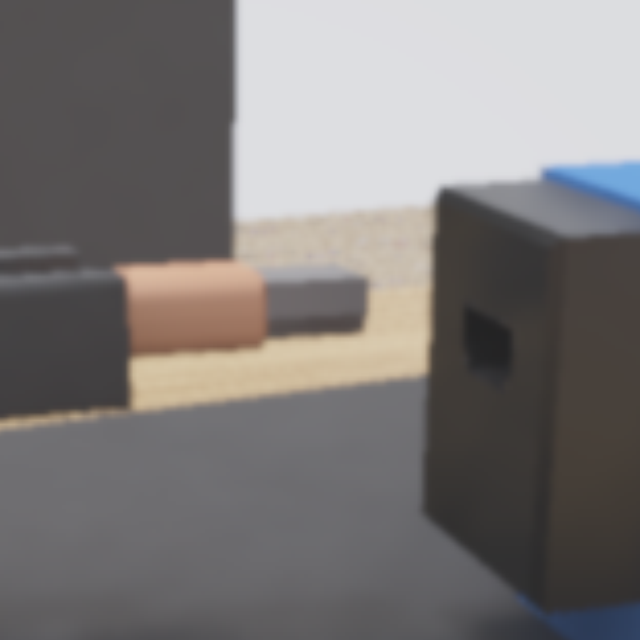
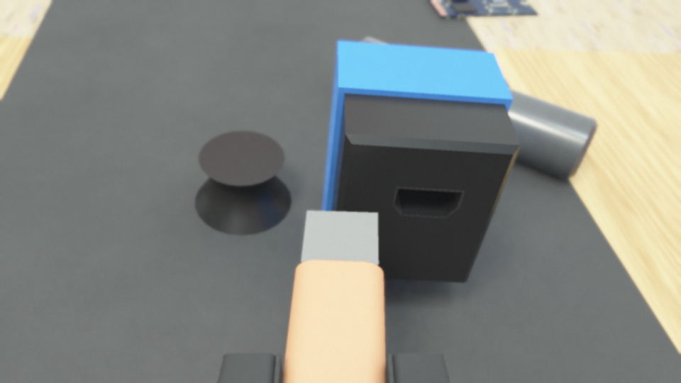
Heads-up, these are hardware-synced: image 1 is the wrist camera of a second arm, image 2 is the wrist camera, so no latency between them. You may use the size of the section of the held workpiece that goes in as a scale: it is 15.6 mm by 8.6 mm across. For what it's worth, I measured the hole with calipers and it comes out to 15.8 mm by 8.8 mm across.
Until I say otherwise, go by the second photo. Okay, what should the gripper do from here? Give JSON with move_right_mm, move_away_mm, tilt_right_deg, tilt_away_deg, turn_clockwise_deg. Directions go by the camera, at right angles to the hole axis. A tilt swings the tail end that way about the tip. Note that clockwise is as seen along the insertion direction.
{"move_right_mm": 20.3, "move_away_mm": 7.3, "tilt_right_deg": 3, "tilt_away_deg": 1, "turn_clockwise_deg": 5}
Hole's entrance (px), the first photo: (487, 348)
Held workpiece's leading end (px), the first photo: (352, 299)
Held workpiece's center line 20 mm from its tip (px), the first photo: (217, 307)
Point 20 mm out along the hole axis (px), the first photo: (348, 359)
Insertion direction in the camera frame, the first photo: [0.97, -0.10, 0.24]
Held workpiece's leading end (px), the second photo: (342, 224)
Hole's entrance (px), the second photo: (426, 203)
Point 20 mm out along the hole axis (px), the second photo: (437, 266)
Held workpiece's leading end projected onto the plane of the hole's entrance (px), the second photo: (341, 189)
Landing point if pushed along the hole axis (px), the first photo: (426, 293)
